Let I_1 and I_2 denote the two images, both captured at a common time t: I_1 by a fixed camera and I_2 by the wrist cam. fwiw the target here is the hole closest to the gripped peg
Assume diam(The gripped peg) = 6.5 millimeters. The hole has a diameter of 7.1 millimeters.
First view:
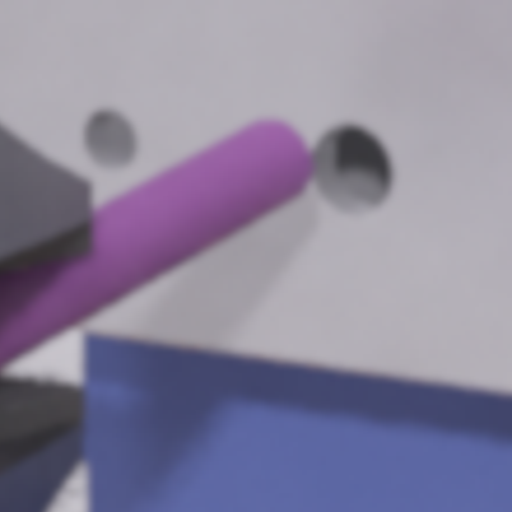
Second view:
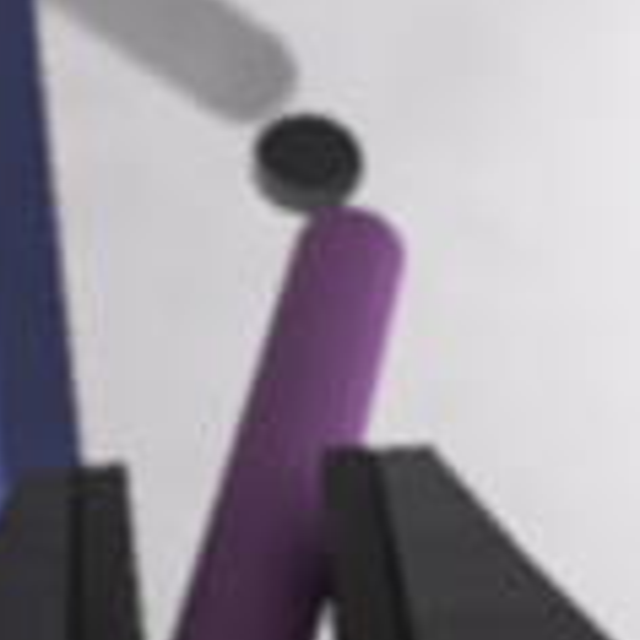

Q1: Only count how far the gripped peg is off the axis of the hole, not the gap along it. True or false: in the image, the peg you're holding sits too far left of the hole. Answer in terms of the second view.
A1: False

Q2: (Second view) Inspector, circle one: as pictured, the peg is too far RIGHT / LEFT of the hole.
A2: Right

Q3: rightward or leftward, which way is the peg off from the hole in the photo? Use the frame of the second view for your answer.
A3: rightward

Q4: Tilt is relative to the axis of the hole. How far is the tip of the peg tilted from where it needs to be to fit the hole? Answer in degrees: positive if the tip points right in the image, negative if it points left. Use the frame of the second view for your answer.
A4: +5°
